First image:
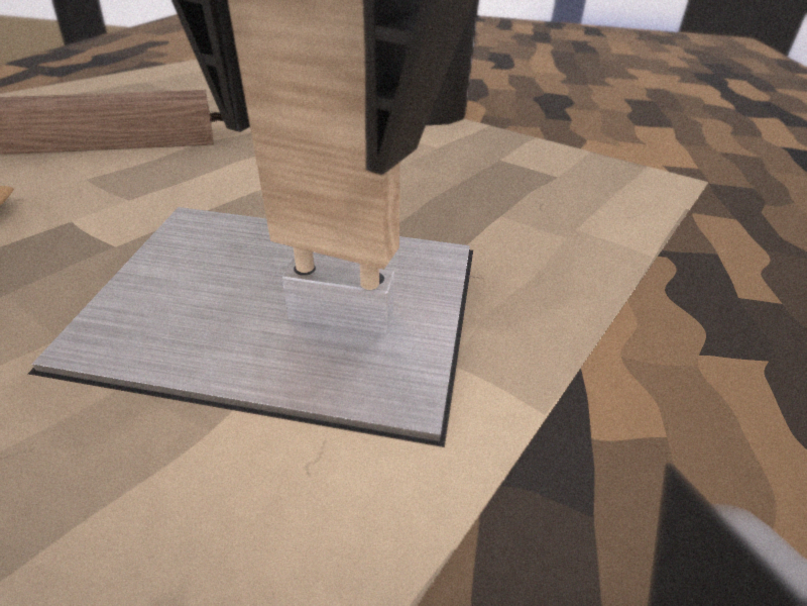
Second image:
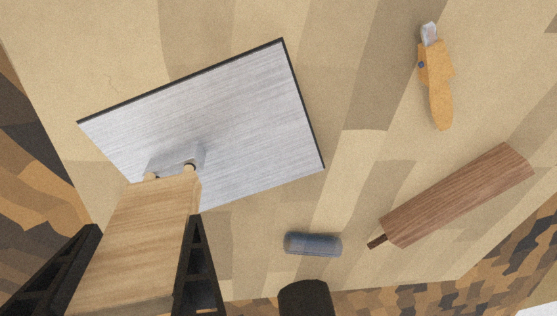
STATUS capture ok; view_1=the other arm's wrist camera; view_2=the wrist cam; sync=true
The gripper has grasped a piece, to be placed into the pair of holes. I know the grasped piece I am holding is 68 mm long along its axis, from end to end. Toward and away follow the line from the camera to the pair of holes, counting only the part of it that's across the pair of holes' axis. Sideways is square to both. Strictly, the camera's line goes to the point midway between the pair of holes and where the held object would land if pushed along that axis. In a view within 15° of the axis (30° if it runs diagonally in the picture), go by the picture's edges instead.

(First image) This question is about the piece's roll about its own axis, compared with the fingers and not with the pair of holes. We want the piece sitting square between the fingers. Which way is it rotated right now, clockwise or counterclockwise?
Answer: Right now it's rotated counterclockwise, by 8°.

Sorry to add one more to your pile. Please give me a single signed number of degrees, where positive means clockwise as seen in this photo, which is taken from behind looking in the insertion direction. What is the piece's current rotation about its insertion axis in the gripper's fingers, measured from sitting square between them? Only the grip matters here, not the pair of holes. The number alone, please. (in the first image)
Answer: -8

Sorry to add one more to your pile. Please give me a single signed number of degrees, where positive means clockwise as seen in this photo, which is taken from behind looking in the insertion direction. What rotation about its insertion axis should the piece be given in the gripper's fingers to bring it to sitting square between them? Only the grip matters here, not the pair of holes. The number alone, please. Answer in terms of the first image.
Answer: 8

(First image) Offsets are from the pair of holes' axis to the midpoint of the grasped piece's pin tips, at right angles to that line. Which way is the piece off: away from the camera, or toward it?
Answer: toward

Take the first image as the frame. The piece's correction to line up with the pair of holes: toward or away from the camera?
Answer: Away

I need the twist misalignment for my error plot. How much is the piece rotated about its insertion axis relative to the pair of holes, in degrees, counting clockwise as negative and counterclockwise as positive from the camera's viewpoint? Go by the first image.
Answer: -11°

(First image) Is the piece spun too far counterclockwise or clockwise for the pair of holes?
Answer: Clockwise
